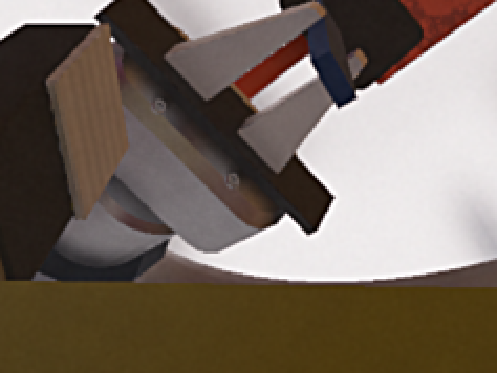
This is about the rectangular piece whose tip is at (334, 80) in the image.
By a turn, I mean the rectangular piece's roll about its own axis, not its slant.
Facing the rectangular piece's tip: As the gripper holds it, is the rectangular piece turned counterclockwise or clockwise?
clockwise
